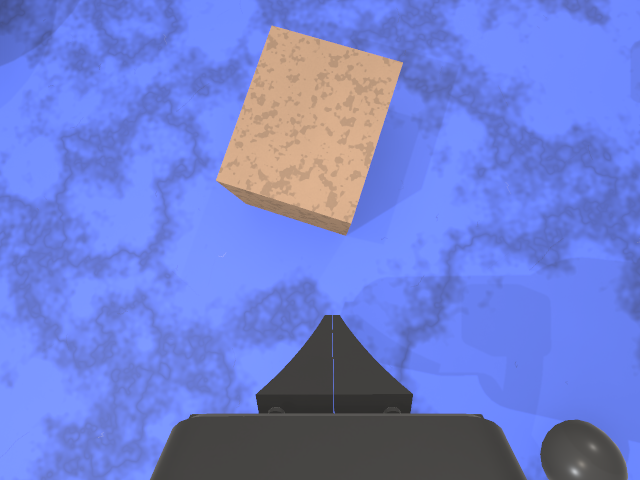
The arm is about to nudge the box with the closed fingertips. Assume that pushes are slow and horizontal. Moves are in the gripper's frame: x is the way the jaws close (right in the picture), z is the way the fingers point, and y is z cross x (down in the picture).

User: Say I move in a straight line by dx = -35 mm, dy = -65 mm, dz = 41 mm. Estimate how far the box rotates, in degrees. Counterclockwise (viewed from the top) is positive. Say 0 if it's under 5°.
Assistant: -28

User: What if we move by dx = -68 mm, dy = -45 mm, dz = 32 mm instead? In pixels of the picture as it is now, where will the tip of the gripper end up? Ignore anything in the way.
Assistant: [192, 211]
